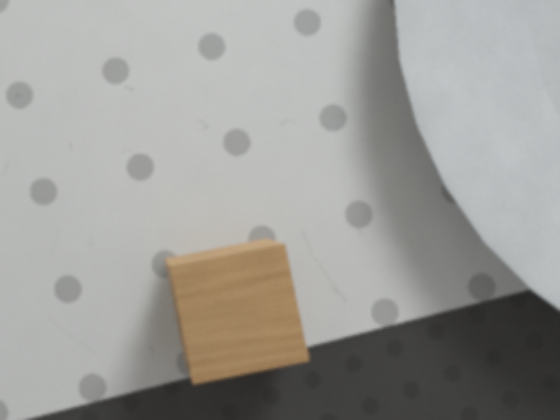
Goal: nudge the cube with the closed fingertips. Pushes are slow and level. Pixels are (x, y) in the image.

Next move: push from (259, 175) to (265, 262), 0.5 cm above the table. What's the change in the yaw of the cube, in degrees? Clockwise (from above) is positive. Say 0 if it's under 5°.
26
